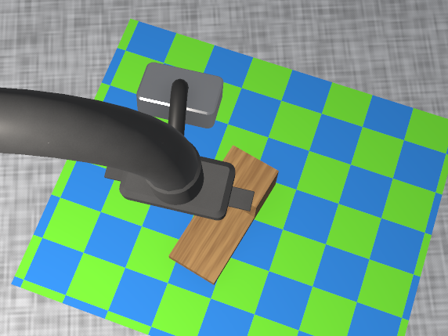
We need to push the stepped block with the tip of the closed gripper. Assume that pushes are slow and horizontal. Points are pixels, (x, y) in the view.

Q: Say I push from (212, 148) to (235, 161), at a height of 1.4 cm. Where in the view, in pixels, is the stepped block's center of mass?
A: (234, 198)

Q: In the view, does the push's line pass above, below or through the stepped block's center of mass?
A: Above it

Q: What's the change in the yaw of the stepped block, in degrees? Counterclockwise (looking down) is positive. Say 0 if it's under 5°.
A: -18
